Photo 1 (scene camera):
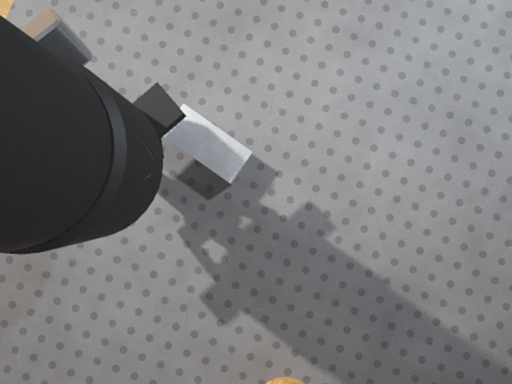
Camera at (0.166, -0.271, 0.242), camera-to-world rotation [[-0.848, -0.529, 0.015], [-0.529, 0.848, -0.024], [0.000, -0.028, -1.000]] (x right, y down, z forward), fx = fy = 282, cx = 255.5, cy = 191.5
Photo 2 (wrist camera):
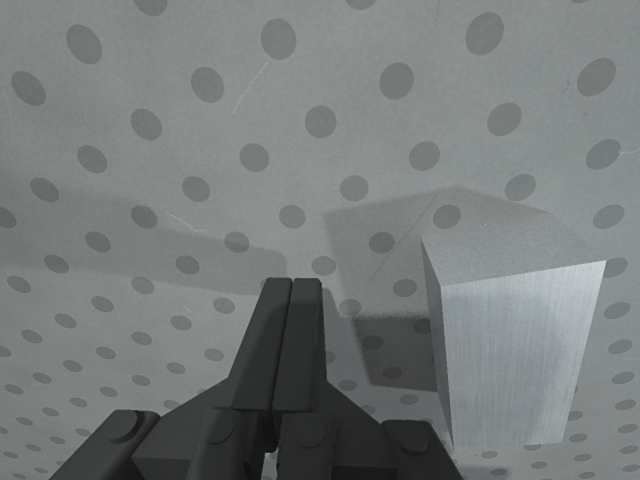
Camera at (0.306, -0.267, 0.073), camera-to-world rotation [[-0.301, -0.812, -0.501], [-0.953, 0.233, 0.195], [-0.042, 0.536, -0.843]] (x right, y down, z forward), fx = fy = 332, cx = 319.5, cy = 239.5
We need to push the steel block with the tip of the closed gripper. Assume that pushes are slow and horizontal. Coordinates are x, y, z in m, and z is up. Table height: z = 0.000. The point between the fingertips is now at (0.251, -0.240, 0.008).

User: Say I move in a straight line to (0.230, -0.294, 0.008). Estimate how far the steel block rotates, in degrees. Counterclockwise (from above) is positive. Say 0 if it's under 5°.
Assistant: -39

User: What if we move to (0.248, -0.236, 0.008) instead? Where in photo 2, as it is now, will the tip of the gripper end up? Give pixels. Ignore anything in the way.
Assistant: (285, 311)
